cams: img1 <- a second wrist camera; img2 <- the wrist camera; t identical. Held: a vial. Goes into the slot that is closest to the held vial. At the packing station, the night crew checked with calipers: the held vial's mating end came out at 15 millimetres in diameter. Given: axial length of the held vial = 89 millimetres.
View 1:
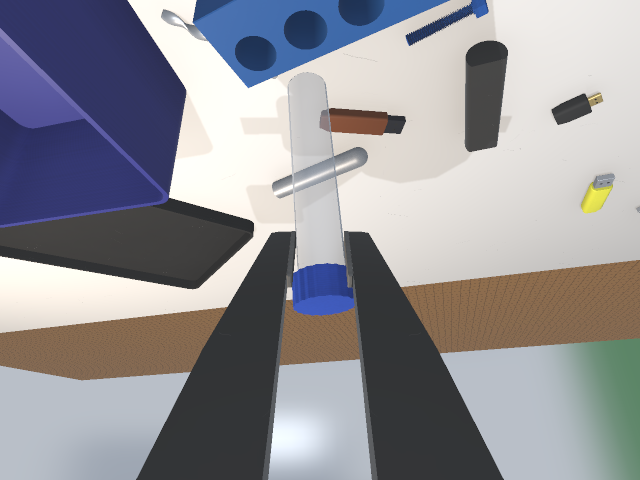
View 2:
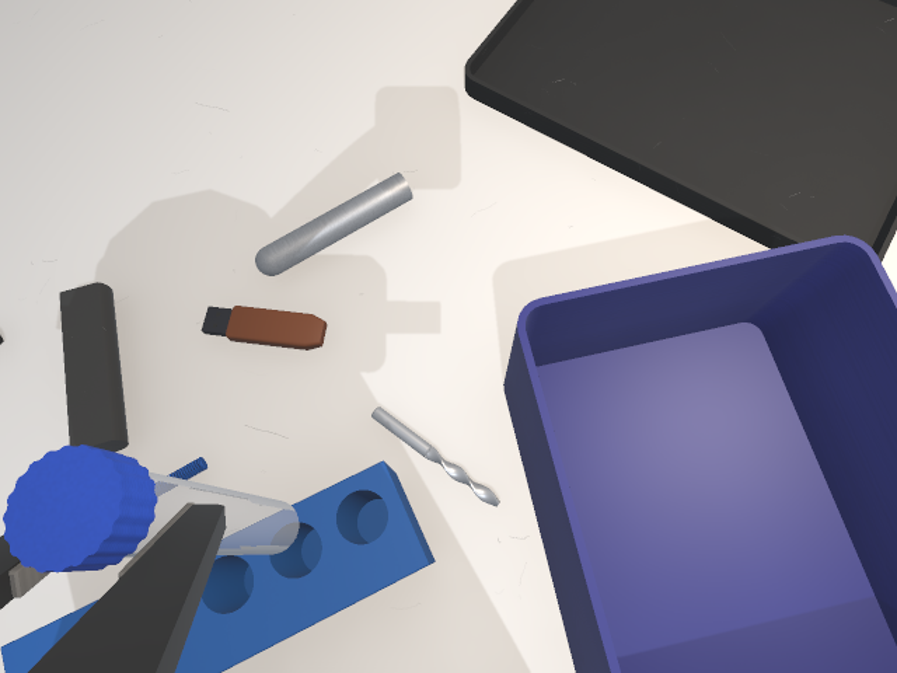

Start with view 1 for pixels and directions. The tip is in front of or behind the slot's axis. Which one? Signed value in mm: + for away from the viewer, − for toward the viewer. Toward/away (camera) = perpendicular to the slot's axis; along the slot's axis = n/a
6
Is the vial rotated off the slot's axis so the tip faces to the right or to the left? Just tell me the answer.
left
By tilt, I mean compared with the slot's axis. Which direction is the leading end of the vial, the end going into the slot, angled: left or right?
left
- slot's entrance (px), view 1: (305, 30)
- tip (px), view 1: (306, 86)
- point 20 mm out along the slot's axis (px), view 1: (305, 65)
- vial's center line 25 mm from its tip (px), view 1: (310, 136)
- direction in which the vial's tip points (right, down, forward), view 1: [-0.08, -0.89, 0.45]
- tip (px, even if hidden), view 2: (275, 527)
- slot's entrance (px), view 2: (295, 549)
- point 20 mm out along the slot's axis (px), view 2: (276, 550)
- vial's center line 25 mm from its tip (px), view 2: (239, 523)
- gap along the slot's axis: 24 mm
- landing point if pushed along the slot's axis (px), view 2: (297, 529)
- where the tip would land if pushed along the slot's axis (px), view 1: (306, 44)
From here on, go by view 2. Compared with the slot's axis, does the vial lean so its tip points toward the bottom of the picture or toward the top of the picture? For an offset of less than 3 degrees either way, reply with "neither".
neither
